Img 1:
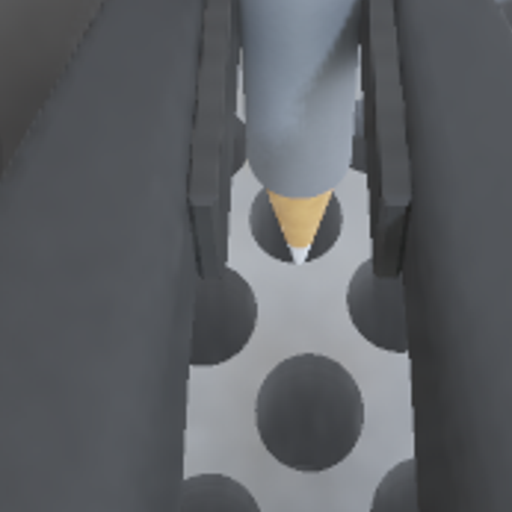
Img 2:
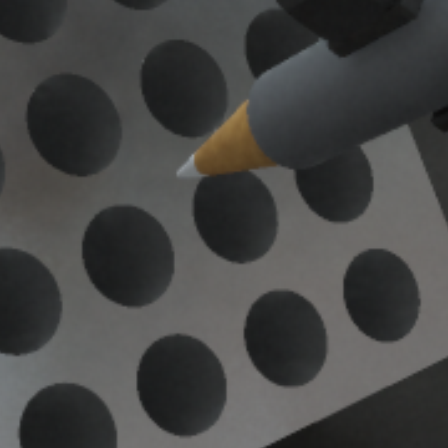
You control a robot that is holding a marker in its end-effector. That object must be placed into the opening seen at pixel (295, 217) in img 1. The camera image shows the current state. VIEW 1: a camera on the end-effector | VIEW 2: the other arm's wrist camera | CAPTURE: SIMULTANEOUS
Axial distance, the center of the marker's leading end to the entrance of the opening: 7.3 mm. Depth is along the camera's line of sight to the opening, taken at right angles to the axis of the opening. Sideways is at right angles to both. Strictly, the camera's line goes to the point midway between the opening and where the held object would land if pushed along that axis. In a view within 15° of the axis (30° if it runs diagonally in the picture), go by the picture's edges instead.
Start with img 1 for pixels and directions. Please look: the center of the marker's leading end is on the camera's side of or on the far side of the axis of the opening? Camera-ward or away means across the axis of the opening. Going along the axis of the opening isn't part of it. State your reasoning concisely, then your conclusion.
Img 1: leading end at (299, 260), opening at (295, 217)
Img 2: leading end at (180, 174), opening at (129, 255)
Let g be the gap along the axis, d the offset away from img 1's camera, and s the offset to the right in img 1
s ≈ 0.5 mm
In img 1 it looks -5.0 mm out along the axis: 0.46 g + 0.89 d = -5.0
In img 2 it looks 10.0 mm out along the axis: 0.52 g - 0.69 d - 0.51 s = 10.0
Solving: g = 7.3 mm, d = -9.4 mm
Answer: Camera's side
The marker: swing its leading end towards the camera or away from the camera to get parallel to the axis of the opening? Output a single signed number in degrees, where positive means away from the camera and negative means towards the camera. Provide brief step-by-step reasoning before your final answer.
Leading end at (299, 260)
30 mm back along its center line: (299, 122)
If it were straight, that would be at (301, 128)
The difference has a component of 6.3 px away from the camera
At about 8.32 px/mm, that's 6.3 / 8.32 = 0.8 mm
Its tail end leans asin(0.8 / 30) = 2° that way, so its leading end points towards the camera
Answer: 2
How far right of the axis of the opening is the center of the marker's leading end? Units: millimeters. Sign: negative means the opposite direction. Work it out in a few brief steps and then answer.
Leading end at (299, 260), opening at (295, 217)
Gap along the axis ≈ 7.3 mm
Pushed straight in, it lands at (299, 285)
Its miss has a component of 3.9 px right
Scale that way ≈ 7.44 px/mm
Offset = 3.9 / 7.44 = 0.5 mm
Answer: 0.5
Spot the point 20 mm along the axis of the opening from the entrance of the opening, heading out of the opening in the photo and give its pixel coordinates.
(296, 138)
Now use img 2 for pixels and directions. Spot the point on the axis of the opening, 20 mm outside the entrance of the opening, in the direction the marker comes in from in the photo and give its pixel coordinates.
(211, 215)
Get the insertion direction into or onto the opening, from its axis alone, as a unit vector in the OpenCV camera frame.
[-0.49, 0.13, 0.86]
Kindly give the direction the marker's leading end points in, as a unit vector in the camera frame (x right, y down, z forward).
[-0.49, 0.10, 0.87]
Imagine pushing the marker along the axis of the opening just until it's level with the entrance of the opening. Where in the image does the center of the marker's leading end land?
(152, 190)
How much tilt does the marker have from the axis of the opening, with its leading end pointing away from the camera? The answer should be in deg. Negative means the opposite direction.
1
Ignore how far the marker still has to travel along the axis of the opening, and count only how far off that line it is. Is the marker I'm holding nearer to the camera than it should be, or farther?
It's farther than it should be.
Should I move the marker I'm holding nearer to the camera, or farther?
I should move it nearer.
